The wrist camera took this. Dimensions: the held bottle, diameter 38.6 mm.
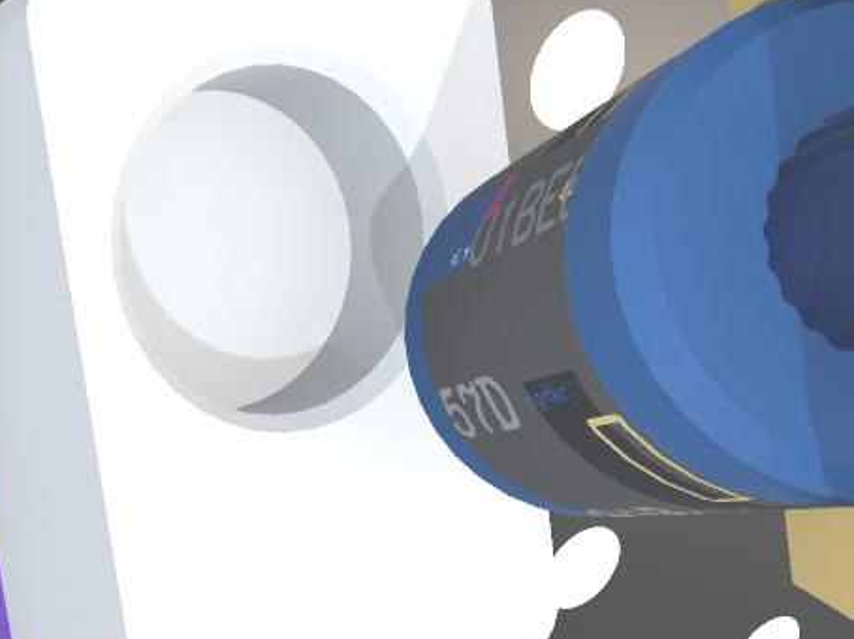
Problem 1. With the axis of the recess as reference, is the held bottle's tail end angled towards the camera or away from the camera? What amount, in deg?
17 degrees towards

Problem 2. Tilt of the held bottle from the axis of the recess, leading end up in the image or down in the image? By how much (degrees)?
10 degrees down

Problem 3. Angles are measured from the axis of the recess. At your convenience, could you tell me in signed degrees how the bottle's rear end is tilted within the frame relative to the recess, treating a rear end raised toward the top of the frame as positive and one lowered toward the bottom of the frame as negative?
+10°

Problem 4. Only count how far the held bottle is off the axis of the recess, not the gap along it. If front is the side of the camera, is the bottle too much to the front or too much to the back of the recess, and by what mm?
Too much to the back, 22.4 mm.

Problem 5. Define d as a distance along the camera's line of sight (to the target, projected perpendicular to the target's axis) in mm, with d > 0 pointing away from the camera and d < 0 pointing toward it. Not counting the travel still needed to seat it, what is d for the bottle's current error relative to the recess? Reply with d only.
22.4

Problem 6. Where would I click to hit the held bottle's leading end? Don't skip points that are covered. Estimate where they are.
[580, 336]

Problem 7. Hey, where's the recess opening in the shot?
[287, 240]

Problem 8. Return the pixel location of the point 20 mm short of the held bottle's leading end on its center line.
[699, 298]

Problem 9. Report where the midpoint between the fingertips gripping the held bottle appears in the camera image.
[797, 262]

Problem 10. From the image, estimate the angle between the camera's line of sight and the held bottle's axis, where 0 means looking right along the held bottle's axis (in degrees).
29

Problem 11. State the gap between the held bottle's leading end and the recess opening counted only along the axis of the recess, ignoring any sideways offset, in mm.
18.7

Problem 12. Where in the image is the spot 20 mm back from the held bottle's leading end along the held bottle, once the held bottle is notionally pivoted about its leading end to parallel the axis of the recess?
[760, 330]

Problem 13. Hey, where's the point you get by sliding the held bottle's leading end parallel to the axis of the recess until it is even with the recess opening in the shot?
[455, 339]
